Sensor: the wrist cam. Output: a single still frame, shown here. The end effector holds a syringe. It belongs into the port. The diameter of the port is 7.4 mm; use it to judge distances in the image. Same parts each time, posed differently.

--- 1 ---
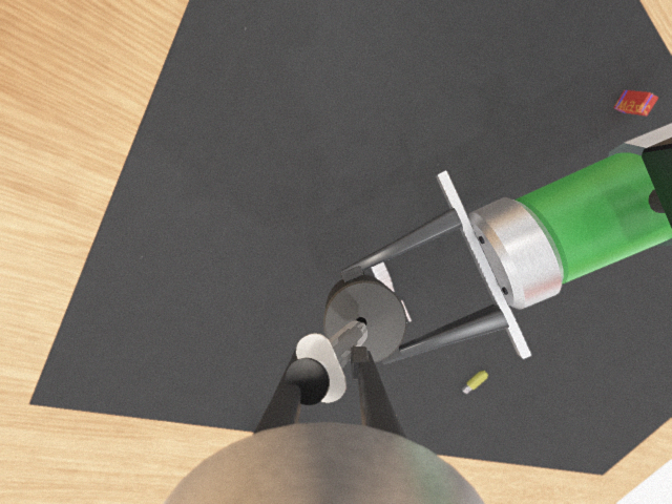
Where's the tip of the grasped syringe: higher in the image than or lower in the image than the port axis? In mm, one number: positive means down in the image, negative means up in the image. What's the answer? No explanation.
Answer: 1.1
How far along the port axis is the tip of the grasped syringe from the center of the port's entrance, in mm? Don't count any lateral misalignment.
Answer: Unclear when looking along the axis: roughly 0 to 7 mm. A side view would help.

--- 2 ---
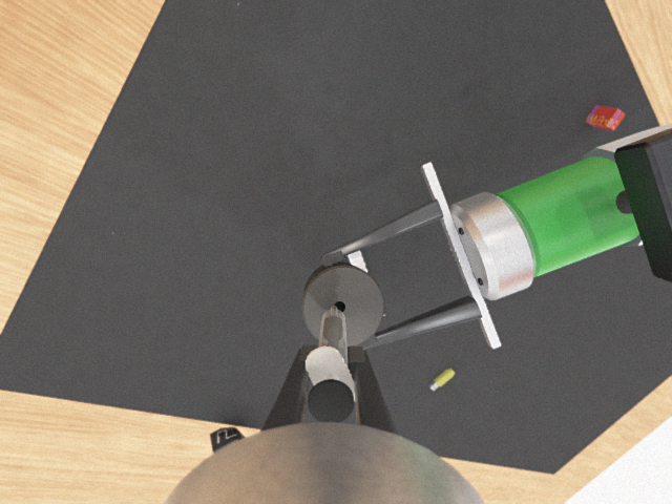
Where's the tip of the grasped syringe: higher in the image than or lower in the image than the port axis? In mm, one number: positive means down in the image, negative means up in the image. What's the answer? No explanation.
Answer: 0.6
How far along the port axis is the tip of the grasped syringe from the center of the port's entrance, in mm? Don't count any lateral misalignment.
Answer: Unclear when looking along the axis: roughly 0 to 6 mm. A side view would help.

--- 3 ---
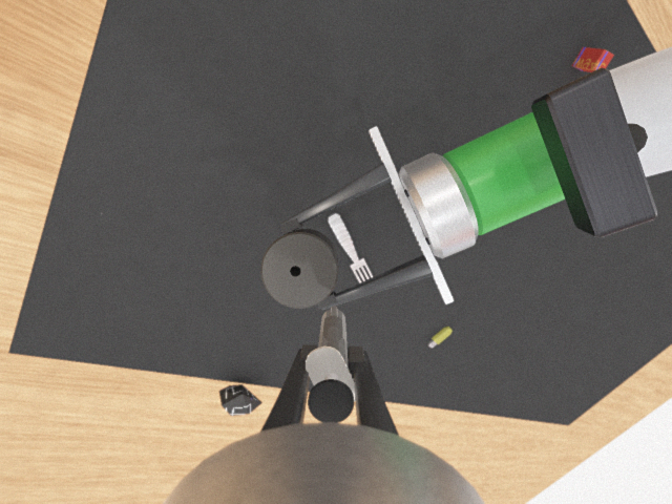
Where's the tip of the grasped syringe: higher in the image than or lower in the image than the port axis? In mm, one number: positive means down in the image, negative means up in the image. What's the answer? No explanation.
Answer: 19.7
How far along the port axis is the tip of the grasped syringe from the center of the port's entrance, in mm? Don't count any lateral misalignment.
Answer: Unclear when looking along the axis: roughly 1 to 26 mm. A side view would help.

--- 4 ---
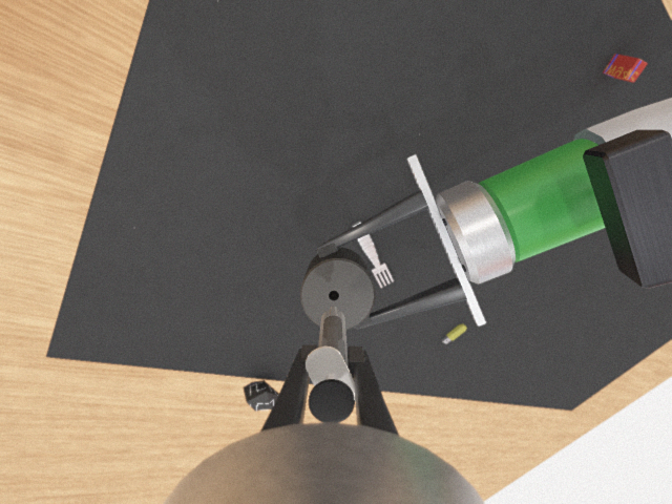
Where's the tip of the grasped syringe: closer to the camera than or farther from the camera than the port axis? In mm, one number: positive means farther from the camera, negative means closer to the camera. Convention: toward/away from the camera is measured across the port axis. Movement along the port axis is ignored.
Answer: 0.1
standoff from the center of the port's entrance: 27.1 mm

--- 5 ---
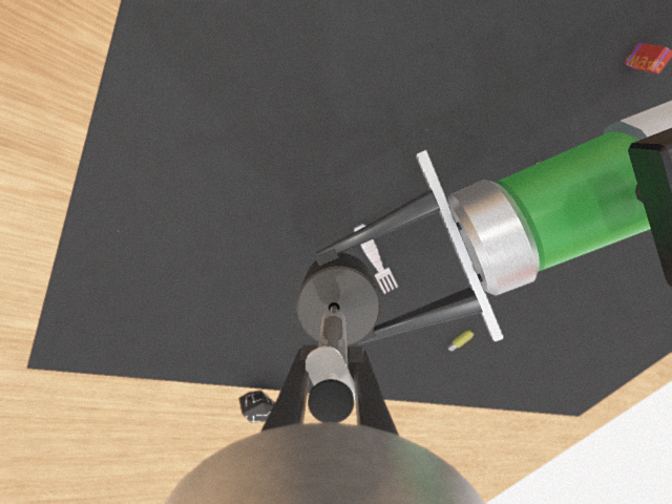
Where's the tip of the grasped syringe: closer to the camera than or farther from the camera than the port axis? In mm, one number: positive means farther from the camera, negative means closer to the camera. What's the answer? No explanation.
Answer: 0.0
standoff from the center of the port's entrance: 1.9 mm

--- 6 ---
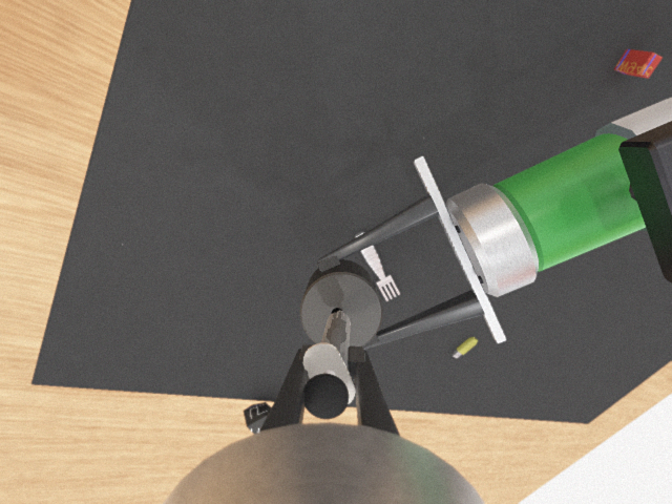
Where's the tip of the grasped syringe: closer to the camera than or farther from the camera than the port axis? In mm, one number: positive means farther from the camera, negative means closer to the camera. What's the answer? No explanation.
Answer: -1.1
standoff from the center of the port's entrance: 3.3 mm

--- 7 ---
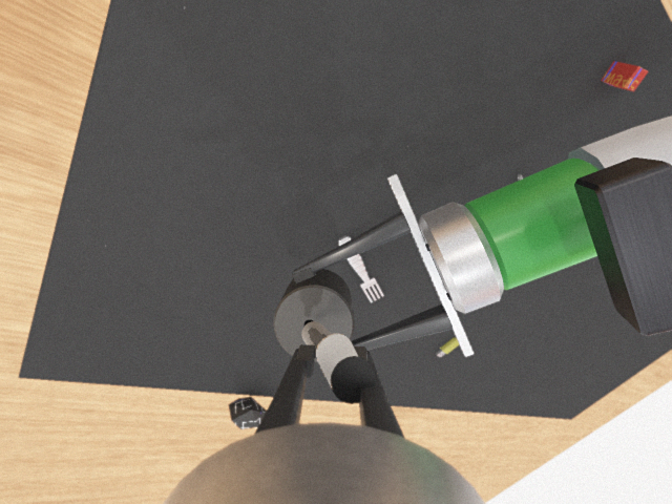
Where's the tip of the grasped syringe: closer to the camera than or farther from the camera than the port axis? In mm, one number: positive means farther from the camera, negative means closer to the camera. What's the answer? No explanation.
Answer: -2.8
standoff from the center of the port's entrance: 10.4 mm

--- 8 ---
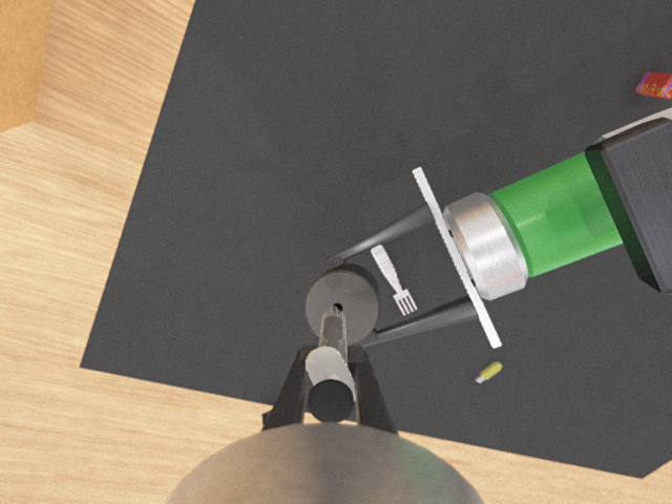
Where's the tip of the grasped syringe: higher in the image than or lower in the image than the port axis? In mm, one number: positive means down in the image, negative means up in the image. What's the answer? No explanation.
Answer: -4.8
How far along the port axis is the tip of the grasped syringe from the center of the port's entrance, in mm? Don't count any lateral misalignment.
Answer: Unclear when looking along the axis: roughly 2 to 27 mm. A side view would help.
